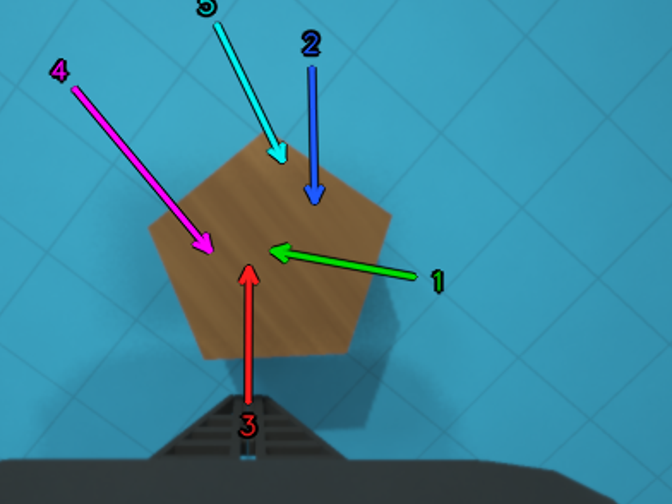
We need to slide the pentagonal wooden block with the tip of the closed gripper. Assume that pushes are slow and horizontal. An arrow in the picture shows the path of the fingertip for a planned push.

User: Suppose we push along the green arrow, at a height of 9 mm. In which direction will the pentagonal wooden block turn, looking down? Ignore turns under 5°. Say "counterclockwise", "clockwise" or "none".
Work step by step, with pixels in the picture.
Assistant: The push goes from [413, 276] to [273, 250].
In the picture, it goes mostly left.
The center of mass is at [268, 250].
The push's line passes through the center of mass.
Pushing left, through the center of mass, slides it with almost no turn.
Answer: none
